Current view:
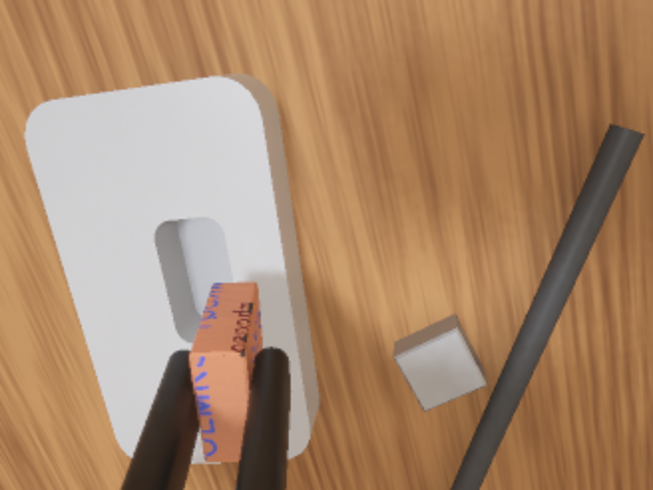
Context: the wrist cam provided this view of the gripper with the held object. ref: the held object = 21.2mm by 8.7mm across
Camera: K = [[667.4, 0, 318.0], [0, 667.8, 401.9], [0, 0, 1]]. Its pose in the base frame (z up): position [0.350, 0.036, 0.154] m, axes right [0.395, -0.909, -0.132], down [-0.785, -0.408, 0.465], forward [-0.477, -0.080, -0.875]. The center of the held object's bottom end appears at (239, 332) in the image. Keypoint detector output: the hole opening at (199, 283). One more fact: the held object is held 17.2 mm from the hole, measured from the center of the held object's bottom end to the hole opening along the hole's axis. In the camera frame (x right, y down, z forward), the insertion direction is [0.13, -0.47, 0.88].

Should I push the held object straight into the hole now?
Not yet. Swing the held object's tail end 8 degrees left and 5 degrees toward the top of the picture, pivoting on its leading end. Twist it 6 degrees counterclockwise, as seen from its tail end. Shift the held object 13.1 mm left and 3.8 mm toward the top of the picture. Then slide it straight in.
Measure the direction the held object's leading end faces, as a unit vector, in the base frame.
[0.02, 0.16, -0.99]
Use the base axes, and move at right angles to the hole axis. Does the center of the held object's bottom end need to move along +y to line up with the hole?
Yes
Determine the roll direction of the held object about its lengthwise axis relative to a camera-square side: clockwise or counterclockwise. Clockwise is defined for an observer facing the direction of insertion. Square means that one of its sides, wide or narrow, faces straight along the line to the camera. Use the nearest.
Counterclockwise
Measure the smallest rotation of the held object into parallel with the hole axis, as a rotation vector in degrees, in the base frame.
[-9, 1, 0]
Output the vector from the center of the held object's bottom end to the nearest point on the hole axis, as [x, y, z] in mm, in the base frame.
[-1.7, 13.5, 0.0]
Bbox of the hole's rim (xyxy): [149, 215, 244, 345]
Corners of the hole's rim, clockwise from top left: (149, 222), (220, 215), (244, 340), (179, 345)
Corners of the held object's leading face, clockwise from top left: (214, 284), (255, 283), (263, 375), (225, 377)
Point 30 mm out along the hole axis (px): (150, 335)
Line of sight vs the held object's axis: 27 degrees
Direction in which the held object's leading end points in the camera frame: [-0.01, -0.54, 0.84]
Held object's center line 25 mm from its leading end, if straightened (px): (203, 389)
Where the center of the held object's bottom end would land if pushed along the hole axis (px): (258, 302)
